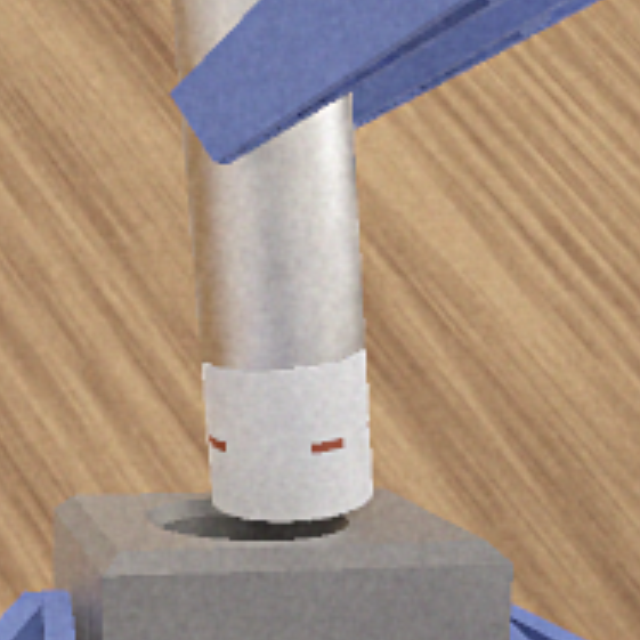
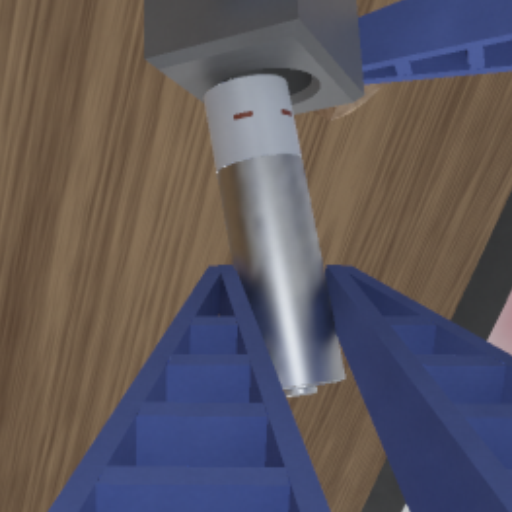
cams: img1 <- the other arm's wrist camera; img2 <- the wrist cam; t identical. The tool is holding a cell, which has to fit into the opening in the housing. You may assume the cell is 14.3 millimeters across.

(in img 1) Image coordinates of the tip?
x=291, y=499
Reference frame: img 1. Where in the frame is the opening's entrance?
x=245, y=518
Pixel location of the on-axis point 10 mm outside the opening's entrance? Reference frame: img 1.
x=247, y=408
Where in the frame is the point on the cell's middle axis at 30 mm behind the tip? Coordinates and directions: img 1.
x=269, y=170
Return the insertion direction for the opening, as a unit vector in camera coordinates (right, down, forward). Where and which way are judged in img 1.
[0.01, 0.99, 0.16]
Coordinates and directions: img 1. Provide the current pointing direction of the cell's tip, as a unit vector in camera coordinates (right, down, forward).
[0.12, 0.96, 0.26]
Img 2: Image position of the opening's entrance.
x=267, y=89
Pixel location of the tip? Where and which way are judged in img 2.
x=244, y=88
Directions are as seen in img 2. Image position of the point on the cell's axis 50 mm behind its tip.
x=300, y=386
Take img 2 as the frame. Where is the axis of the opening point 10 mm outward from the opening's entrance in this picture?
x=270, y=143
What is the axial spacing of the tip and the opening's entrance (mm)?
1.1 mm
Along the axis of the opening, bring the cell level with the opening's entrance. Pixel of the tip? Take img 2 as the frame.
x=244, y=82
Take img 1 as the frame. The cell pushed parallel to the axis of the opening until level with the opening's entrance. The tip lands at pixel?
x=291, y=511
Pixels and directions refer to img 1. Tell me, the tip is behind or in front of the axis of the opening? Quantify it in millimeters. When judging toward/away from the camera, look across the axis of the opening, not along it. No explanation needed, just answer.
behind, 3.6 mm
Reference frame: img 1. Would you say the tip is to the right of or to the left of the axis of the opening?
right
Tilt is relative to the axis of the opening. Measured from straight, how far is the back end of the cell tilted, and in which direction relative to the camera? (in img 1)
7°, toward the camera
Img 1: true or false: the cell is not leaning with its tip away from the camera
false
